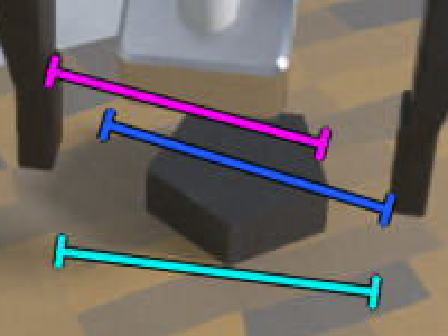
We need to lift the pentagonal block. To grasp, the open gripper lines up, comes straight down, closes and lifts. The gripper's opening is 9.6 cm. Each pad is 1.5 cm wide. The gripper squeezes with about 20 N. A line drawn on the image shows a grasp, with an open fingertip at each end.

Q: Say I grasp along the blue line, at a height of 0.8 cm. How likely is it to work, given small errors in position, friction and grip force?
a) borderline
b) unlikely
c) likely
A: c
